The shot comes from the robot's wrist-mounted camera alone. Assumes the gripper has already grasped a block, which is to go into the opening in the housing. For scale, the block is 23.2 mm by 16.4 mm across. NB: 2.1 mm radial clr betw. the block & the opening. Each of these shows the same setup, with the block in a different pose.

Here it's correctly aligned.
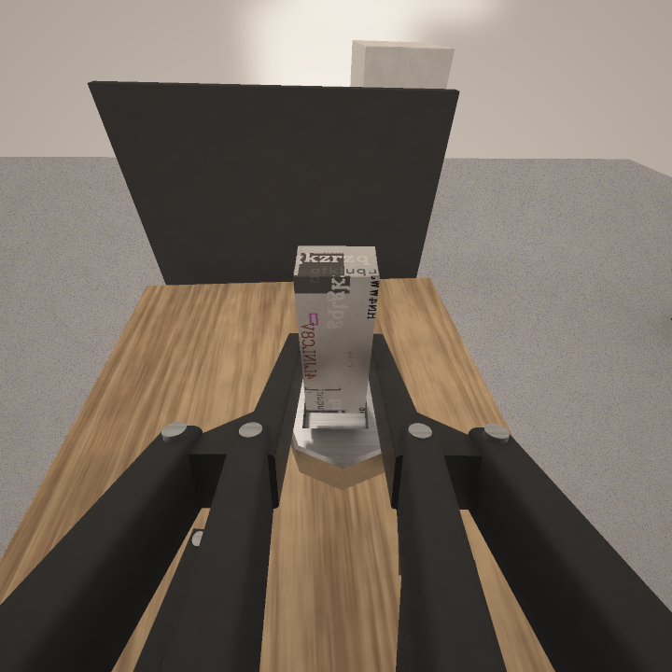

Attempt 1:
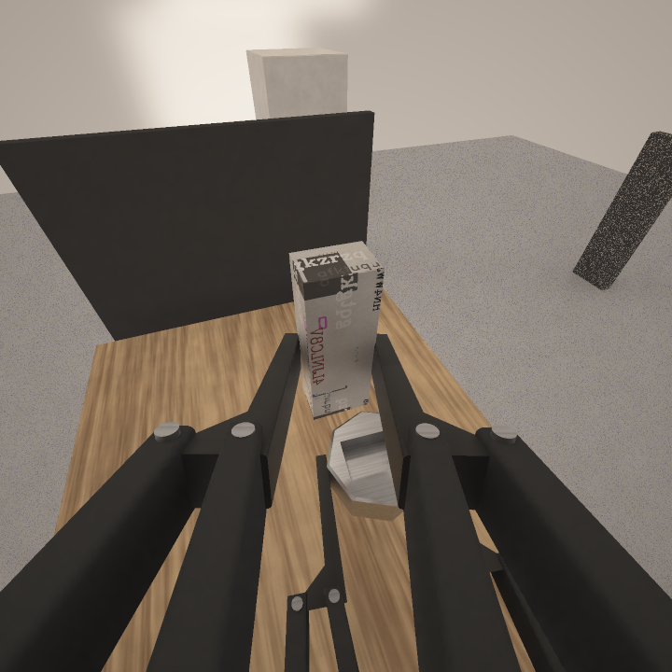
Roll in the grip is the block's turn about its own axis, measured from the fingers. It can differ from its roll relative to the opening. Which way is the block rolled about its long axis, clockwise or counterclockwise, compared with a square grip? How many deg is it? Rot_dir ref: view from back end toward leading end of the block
19 degrees counterclockwise

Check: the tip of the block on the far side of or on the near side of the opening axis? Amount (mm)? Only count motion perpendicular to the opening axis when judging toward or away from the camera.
1.6 mm to the far side

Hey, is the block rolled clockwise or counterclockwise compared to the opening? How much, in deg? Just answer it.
5 degrees counterclockwise

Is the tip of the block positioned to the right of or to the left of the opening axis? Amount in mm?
17.0 mm left

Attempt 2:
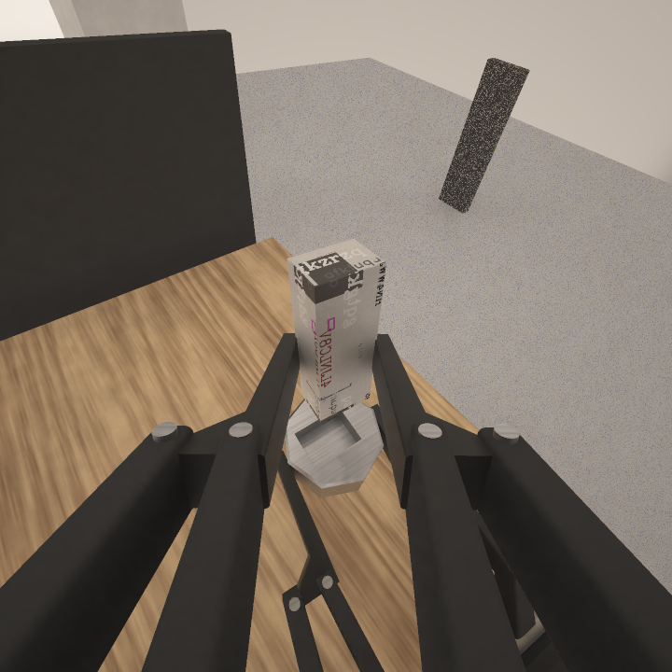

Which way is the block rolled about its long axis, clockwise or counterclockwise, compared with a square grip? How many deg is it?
32 degrees counterclockwise

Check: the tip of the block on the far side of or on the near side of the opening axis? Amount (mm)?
2.7 mm to the far side

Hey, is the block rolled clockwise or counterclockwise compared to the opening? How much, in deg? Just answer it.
3 degrees clockwise

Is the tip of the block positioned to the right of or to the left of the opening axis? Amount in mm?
0.9 mm right

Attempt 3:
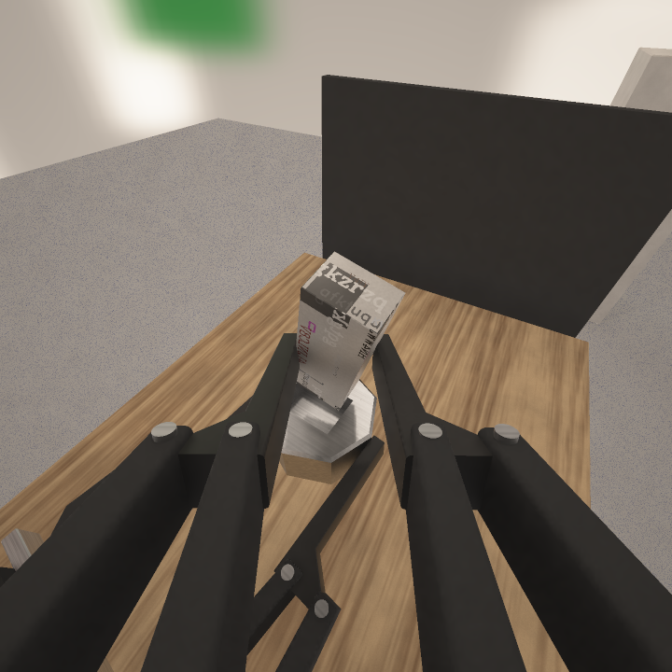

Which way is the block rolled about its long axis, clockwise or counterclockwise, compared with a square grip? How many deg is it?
32 degrees clockwise

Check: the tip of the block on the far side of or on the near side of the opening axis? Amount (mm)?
2.4 mm to the far side

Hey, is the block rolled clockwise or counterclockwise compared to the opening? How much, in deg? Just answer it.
3 degrees counterclockwise

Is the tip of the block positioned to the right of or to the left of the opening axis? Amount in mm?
5.1 mm right
